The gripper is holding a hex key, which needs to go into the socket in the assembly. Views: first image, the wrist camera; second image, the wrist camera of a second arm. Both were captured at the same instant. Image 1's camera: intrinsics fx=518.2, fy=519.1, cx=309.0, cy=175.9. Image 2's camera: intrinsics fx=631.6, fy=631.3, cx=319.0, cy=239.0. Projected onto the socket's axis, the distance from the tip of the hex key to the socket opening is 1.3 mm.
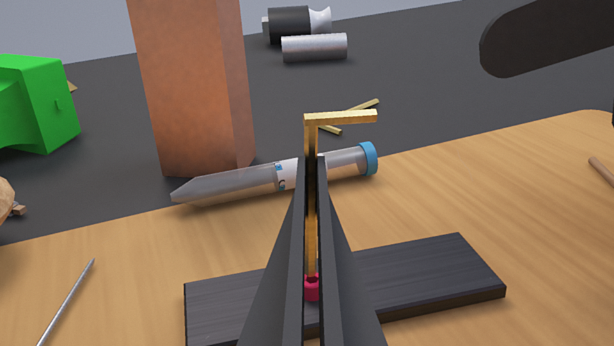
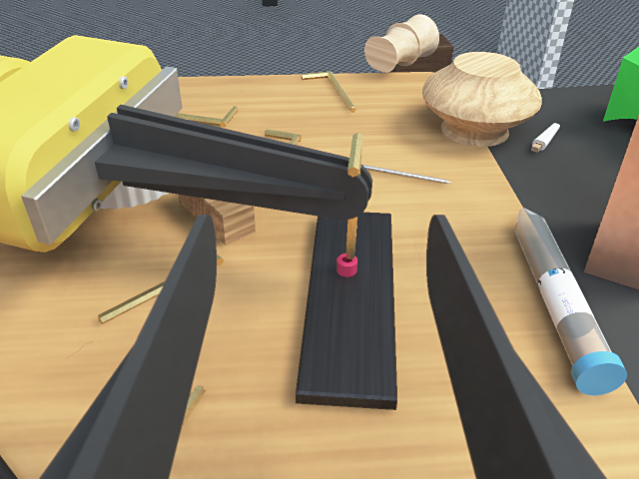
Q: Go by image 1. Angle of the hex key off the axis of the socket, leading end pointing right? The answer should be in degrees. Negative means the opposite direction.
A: -3

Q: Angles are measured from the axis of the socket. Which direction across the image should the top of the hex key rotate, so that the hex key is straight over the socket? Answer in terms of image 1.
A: Left
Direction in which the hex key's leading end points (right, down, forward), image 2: [-0.01, 0.76, 0.65]
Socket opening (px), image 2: (347, 259)
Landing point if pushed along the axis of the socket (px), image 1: (310, 277)
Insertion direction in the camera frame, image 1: [0.05, 0.88, 0.47]
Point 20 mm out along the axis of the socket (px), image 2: (349, 218)
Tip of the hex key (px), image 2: (350, 256)
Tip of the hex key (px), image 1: (310, 273)
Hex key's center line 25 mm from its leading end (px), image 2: (353, 207)

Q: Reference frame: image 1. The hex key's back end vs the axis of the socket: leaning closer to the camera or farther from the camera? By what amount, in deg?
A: 1 deg farther

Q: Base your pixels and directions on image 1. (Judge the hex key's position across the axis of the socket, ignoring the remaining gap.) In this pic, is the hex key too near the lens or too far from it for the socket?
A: Too far

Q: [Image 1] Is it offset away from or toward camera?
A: Away
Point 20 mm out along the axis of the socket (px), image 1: (308, 228)
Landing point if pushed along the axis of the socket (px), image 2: (350, 259)
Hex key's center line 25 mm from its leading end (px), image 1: (310, 208)
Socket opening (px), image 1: (311, 279)
